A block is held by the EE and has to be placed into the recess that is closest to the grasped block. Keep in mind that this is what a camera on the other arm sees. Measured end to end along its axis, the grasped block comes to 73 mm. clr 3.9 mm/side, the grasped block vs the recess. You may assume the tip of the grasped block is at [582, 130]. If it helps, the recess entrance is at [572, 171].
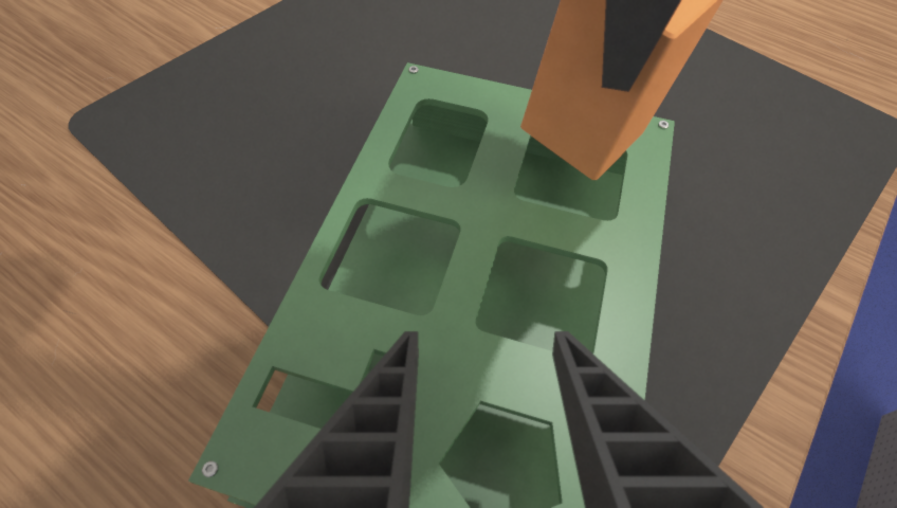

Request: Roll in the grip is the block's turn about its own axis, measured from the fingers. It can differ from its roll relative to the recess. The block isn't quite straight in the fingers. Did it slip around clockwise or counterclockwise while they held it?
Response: It slipped around clockwise, 25 degrees.
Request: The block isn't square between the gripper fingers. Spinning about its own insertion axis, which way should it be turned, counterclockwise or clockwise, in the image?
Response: counterclockwise
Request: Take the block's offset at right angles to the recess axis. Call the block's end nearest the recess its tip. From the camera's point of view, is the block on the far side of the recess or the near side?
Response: The far side
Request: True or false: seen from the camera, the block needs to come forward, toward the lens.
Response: True
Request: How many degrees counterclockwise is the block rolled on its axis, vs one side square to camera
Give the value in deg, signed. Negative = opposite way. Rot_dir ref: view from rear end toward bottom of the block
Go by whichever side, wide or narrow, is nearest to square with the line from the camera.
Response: -17
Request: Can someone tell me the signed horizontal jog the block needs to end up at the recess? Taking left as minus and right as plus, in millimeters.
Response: +1.4 mm
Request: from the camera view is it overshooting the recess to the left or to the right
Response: to the left
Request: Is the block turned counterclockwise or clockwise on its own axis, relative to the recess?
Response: Clockwise
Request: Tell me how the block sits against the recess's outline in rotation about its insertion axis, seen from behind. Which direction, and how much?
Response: Clockwise, 25 degrees
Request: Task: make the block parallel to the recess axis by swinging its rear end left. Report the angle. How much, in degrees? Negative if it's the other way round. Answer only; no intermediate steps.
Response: 5
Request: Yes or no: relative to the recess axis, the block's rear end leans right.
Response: Yes
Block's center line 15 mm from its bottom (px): [593, 105]
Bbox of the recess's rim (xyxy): [511, 125, 629, 223]
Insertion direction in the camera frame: [-0.02, 0.54, 0.84]
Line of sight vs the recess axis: 43°
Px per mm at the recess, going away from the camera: 1.6
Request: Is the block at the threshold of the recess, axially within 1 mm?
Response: No
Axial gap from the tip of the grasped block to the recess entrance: 25.3 mm
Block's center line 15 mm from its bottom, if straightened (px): [590, 104]
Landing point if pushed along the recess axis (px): [570, 168]
